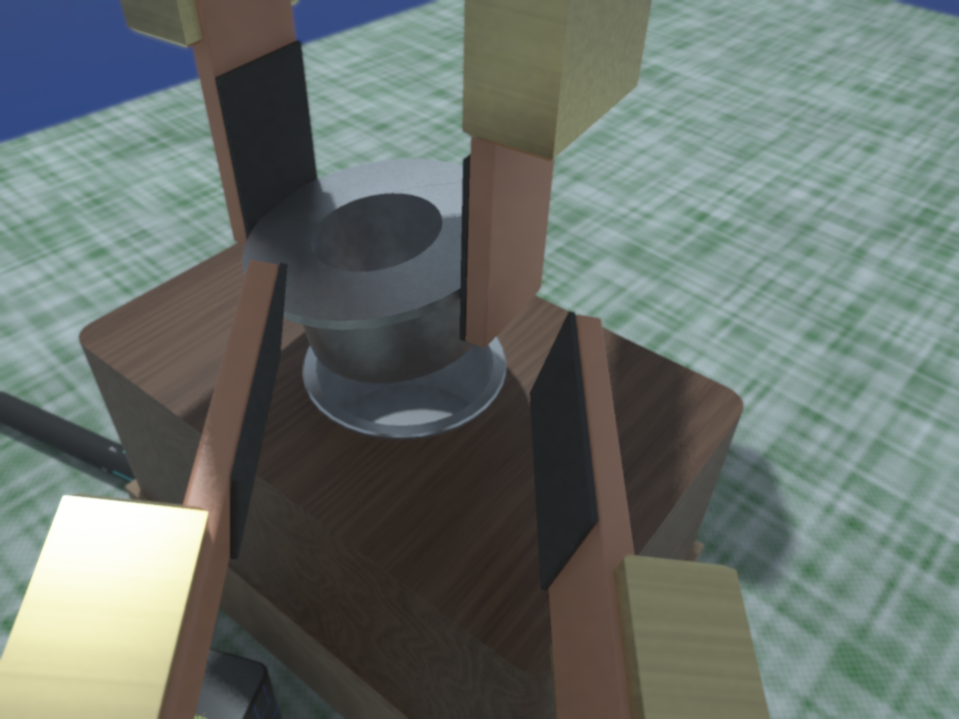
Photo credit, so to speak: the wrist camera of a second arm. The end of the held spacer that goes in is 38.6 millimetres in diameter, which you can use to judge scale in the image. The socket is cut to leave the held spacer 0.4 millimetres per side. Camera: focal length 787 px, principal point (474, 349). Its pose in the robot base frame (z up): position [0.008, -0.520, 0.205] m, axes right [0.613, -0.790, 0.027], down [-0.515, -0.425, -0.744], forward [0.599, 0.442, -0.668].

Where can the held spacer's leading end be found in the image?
(398, 317)
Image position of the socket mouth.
(405, 360)
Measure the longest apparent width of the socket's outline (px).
177
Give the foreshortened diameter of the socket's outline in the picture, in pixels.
119
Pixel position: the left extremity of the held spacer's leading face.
(309, 331)
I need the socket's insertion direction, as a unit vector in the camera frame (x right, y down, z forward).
[-0.03, 0.74, 0.67]
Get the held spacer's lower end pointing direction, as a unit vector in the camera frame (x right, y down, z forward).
[0.13, 0.72, 0.68]
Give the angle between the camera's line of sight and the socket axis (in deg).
47
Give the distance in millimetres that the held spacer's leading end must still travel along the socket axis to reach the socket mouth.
13.0 mm
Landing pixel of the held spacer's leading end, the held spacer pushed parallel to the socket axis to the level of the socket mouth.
(401, 362)
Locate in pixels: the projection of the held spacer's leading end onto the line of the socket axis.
(403, 315)
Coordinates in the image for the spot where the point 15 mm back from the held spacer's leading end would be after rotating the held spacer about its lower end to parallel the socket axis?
(396, 258)
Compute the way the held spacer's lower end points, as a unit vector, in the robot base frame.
[0.12, -0.10, -0.99]
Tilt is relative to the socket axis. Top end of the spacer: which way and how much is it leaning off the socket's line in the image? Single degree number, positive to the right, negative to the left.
-9°
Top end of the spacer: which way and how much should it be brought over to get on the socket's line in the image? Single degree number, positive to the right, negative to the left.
9°
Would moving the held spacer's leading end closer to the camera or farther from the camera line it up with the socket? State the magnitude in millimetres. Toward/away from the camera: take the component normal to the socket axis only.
0.5 mm farther
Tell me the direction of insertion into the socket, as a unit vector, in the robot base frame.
[0.00, 0.00, -1.00]
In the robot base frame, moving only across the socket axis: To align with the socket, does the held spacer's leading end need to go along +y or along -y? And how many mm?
0.3 mm -y
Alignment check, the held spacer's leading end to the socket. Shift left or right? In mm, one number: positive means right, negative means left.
0.9
